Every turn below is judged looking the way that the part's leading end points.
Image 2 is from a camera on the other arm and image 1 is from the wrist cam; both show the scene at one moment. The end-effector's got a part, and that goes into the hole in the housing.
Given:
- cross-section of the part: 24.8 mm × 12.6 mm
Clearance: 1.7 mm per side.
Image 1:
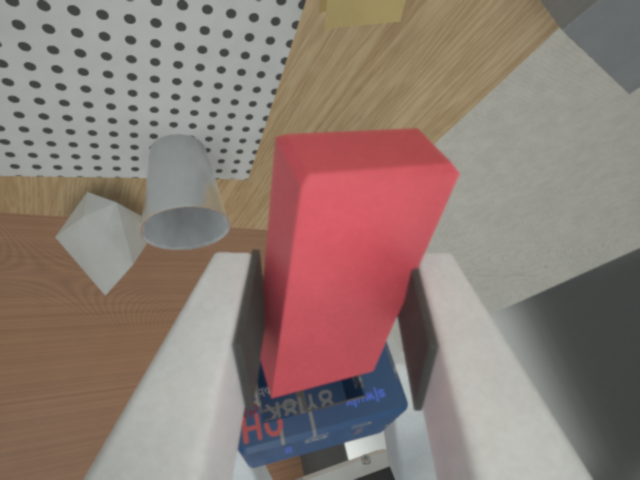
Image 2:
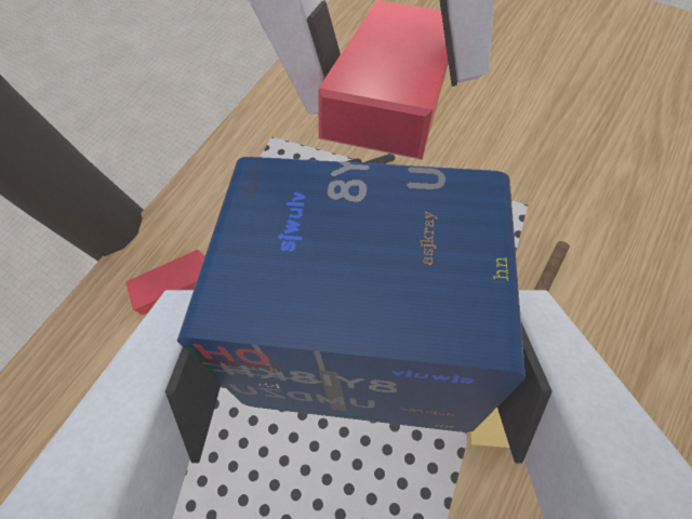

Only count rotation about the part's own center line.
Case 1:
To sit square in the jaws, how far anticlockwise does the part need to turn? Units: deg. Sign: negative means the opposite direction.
-20
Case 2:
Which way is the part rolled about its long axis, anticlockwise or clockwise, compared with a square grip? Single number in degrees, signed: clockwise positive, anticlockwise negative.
-20
